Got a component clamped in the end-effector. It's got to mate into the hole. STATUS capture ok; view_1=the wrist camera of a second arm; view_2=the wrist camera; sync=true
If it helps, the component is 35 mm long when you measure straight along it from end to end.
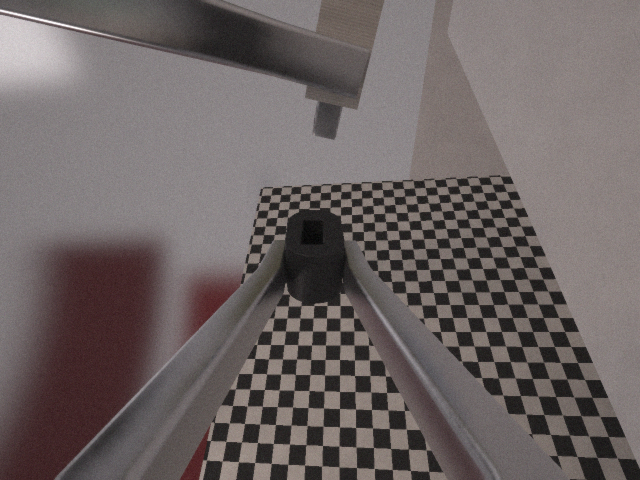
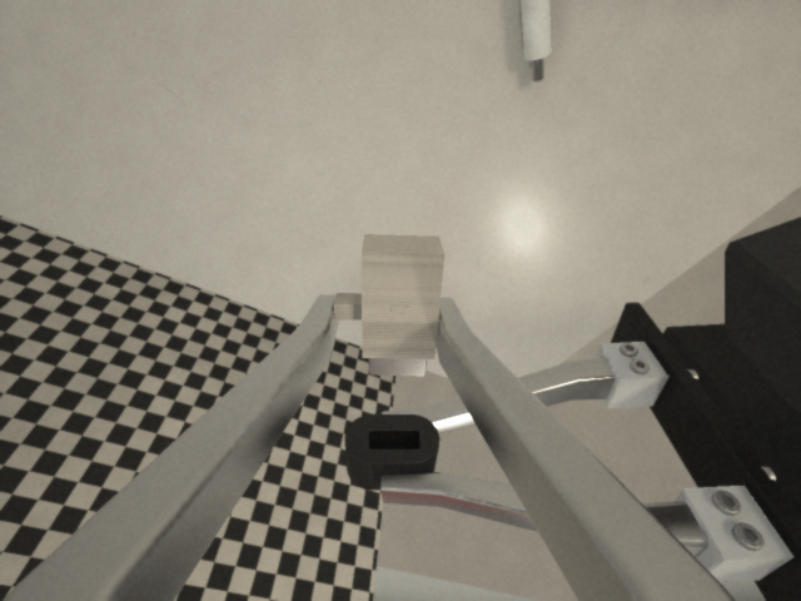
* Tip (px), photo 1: x=323, y=131
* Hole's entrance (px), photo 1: x=312, y=230
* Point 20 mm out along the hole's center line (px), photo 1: x=312, y=164
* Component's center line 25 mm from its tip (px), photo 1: x=347, y=13
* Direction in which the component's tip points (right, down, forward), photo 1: [-0.20, 0.85, 0.48]
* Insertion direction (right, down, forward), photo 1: [-0.01, 0.87, 0.50]
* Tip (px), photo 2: x=397, y=369
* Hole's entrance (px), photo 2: x=394, y=439
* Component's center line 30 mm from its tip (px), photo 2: x=401, y=263
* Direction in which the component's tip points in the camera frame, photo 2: [-0.04, 0.88, 0.47]
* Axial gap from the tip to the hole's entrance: 28.3 mm
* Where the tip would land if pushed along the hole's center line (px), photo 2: x=393, y=431
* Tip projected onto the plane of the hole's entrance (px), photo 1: x=321, y=230

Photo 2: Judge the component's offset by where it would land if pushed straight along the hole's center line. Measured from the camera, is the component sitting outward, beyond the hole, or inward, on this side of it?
Outward

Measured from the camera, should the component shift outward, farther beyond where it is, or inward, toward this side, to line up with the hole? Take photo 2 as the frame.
Inward

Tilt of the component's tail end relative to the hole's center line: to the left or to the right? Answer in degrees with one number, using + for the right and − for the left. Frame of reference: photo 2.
-1

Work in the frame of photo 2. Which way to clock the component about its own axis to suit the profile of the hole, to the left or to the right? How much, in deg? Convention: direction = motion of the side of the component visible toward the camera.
Right, 1 degree

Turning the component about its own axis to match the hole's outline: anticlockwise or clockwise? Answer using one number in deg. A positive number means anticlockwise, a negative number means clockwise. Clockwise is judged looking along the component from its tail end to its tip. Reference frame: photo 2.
1

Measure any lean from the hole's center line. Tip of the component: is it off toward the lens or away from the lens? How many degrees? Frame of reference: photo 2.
Toward the lens, 11°

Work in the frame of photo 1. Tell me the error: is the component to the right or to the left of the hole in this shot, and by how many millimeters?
To the right, 2.7 millimeters

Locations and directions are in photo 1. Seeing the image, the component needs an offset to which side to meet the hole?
The left

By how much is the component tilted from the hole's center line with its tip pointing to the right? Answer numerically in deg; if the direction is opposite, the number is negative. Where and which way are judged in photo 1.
-11

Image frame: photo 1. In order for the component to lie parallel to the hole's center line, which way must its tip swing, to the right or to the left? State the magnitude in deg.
Right, 11 degrees
